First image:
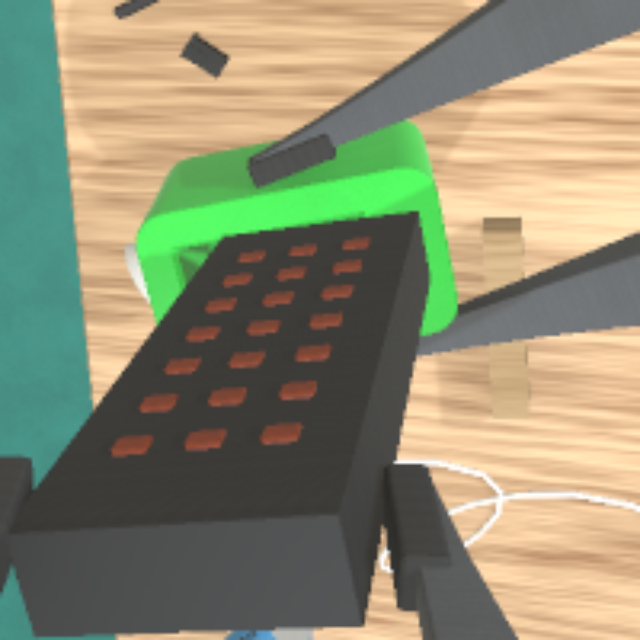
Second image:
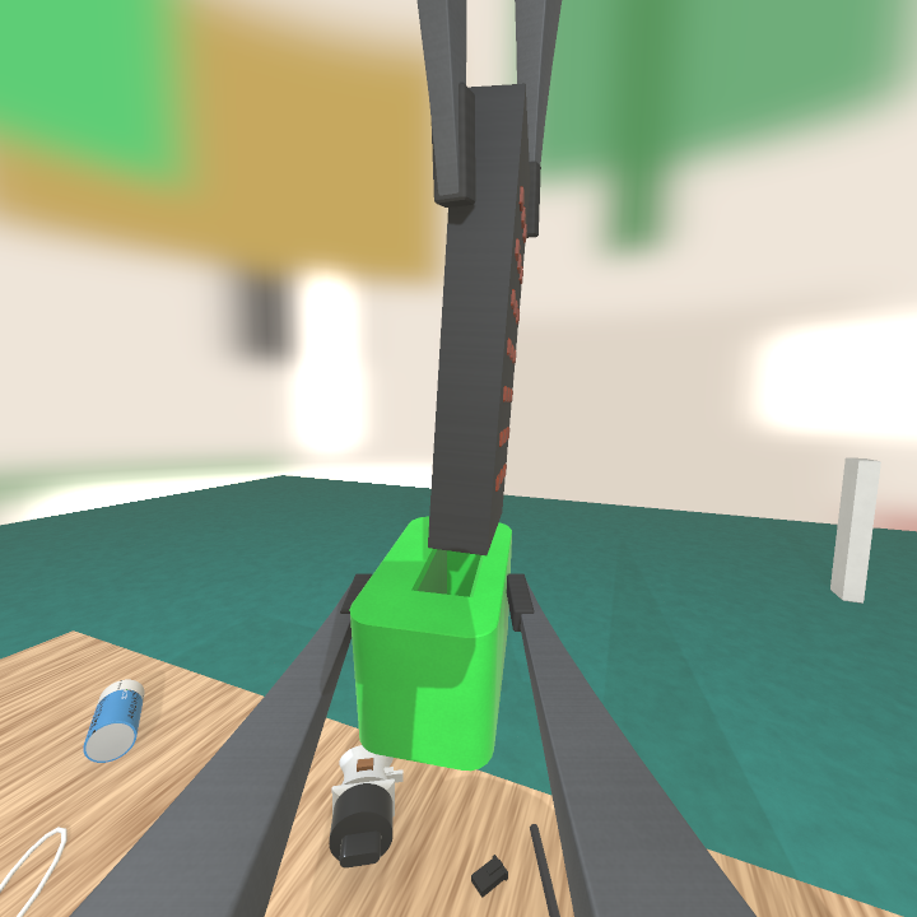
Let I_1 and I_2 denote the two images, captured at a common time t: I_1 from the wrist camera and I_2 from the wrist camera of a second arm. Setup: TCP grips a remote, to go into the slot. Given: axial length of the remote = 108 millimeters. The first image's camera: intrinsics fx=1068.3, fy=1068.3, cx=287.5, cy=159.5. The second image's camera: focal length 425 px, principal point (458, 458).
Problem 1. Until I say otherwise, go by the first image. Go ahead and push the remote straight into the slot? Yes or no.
No. Tilt the remote's back end 9° to the right, pivoting on its leading end. Move the remote 11 mm to the left and 11 mm further from the camera. Then slide it straight in.

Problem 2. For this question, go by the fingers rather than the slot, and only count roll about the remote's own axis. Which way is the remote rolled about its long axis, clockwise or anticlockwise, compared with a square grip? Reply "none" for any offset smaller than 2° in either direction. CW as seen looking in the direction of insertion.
Anticlockwise
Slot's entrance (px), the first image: (274, 266)
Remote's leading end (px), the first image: (325, 256)
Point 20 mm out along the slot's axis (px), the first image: (269, 301)
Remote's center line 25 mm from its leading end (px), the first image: (304, 303)
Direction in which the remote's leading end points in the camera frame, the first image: [0.20, -0.28, 0.94]
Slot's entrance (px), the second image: (456, 555)
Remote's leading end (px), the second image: (470, 528)
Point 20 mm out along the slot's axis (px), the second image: (456, 502)
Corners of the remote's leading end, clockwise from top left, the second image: (458, 508), (502, 513), (487, 556), (427, 548)
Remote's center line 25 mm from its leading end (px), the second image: (476, 447)
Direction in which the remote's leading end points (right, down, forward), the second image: [-0.07, 0.99, 0.14]
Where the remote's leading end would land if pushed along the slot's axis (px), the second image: (469, 579)
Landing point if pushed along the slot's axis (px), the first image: (326, 228)
